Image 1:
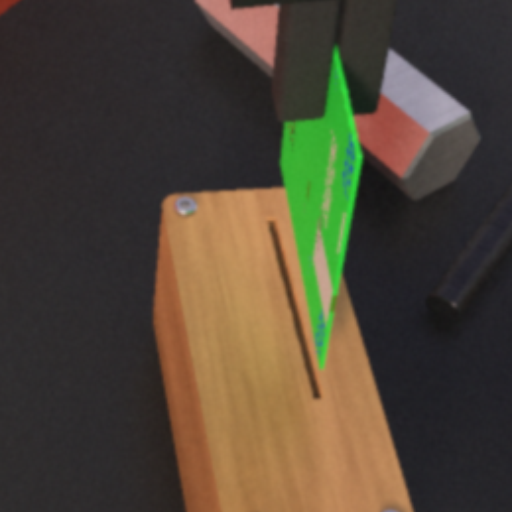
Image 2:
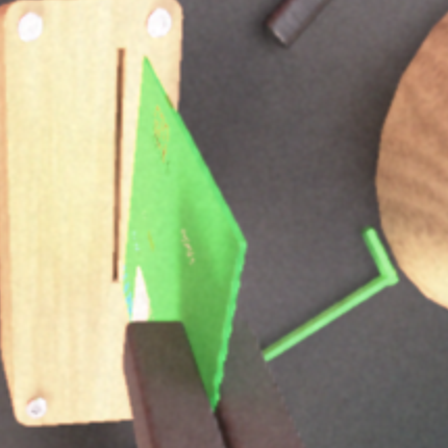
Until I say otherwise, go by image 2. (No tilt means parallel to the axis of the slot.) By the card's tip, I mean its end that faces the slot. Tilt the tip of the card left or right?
Left
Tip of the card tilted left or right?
Right
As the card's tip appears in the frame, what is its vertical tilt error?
Tip tilted up
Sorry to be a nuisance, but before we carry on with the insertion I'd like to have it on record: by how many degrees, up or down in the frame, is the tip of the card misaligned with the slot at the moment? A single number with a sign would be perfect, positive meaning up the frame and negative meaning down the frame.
+12°
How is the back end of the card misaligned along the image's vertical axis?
Tilted down
